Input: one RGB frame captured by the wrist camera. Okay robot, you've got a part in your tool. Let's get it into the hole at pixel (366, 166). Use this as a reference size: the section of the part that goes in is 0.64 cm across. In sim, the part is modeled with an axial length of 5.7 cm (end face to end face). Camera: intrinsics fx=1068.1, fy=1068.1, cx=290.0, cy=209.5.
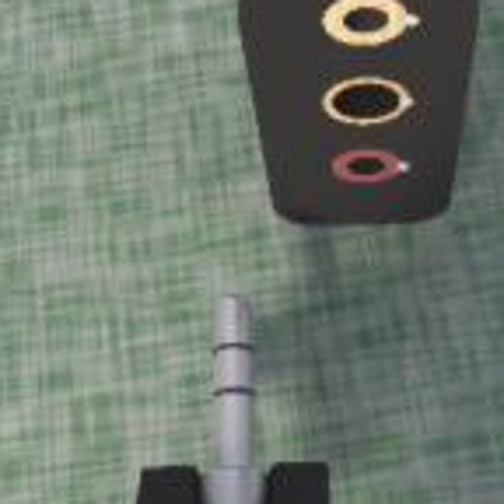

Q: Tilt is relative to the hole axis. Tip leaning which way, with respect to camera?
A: Away from the camera.
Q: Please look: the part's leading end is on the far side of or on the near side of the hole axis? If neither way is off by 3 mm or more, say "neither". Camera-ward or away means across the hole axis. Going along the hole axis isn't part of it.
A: far side
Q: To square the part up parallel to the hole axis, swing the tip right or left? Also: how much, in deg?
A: right, 2 deg
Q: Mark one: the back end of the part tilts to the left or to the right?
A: right
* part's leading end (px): (233, 300)
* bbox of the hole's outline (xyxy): [347, 156, 385, 175]
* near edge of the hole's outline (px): (367, 156)
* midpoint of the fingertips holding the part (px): (235, 481)
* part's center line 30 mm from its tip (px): (234, 477)
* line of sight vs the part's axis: 65 deg
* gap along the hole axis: 22 mm
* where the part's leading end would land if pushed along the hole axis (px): (236, 185)
